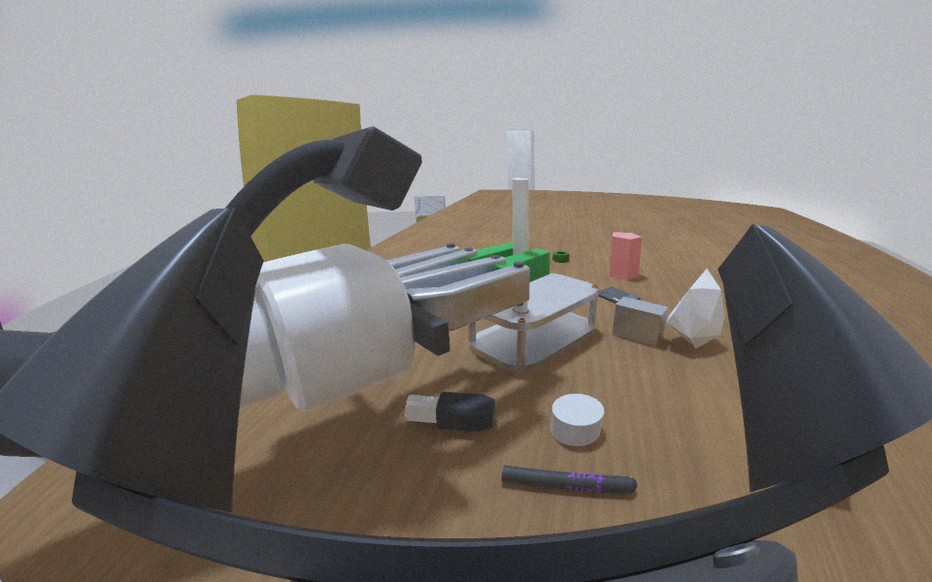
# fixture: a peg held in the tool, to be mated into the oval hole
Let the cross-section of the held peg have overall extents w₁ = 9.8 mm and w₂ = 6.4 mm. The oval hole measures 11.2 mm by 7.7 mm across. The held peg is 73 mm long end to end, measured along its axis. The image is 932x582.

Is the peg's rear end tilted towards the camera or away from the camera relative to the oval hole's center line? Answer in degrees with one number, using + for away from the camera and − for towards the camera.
0
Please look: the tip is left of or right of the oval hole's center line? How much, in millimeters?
0 mm
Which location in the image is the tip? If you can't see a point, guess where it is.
[520, 310]
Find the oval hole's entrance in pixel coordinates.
[520, 310]
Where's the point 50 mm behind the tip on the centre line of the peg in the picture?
[520, 222]
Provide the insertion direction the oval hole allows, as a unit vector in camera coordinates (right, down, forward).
[0.04, 0.94, 0.35]
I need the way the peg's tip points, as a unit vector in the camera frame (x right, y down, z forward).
[0.04, 0.94, 0.35]
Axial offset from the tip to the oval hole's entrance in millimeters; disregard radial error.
0 mm
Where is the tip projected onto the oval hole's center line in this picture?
[520, 310]
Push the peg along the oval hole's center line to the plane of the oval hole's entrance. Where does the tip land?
[520, 310]
